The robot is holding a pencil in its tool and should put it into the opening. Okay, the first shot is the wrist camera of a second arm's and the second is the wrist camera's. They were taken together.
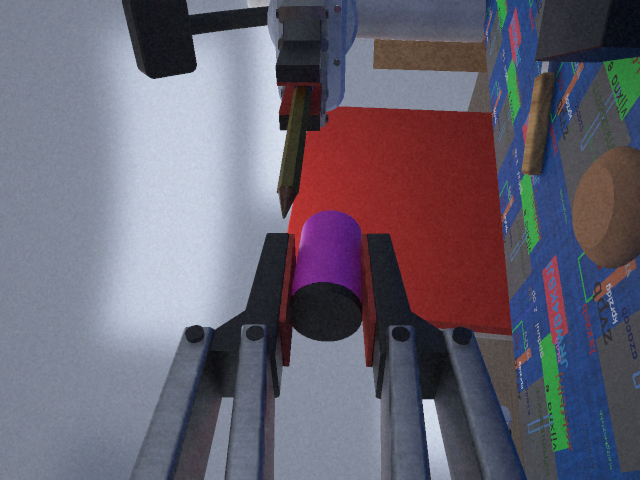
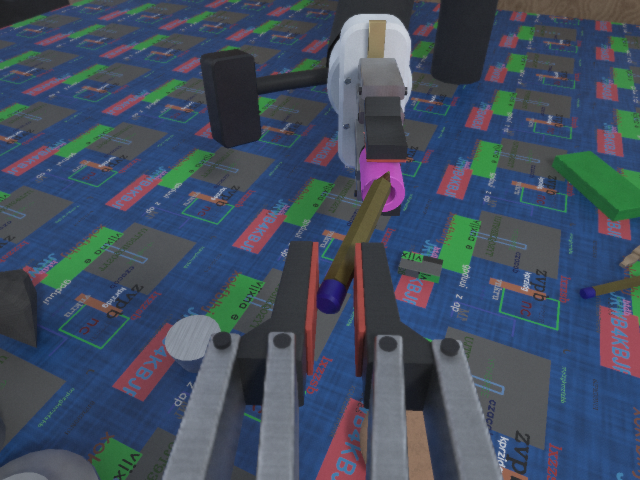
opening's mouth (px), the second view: x=383, y=194
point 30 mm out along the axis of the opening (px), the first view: x=335, y=191
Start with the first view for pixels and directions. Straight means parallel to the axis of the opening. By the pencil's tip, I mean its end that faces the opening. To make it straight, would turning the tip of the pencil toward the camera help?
Yes
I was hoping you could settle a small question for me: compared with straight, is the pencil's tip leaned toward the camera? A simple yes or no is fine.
No
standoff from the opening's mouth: 10 mm
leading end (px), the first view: x=283, y=218
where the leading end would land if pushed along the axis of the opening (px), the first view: x=280, y=233
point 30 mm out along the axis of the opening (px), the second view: x=387, y=231
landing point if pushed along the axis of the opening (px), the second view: x=387, y=161
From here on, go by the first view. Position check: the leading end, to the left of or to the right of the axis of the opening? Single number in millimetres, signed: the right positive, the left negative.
-19
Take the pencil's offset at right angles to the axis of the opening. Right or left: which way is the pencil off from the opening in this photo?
It's off to the left.
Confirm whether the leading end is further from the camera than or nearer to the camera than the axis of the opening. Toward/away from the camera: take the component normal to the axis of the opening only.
further
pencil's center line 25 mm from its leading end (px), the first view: x=290, y=171
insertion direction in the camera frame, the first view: [-0.07, 0.61, -0.79]
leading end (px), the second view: x=388, y=171
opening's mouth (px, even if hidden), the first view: x=331, y=234
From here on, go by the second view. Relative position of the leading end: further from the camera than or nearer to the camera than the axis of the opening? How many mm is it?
18 mm nearer
